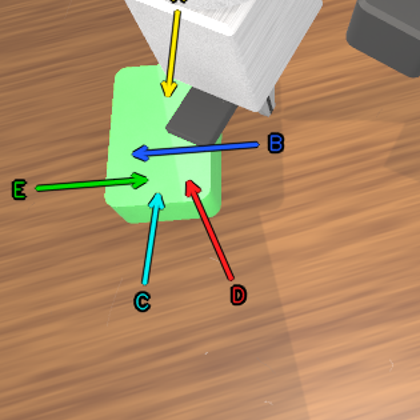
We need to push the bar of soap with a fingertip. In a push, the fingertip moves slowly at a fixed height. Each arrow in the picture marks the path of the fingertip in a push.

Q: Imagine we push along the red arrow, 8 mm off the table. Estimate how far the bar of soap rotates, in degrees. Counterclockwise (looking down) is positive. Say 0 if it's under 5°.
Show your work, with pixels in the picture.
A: The push goes from (231, 278) to (189, 182).
In the picture, it goes mostly up.
The center of mass is at (167, 141).
The push's line passes through the center of mass.
Pushing up, through the center of mass, slides it with almost no turn.
Answer: 0
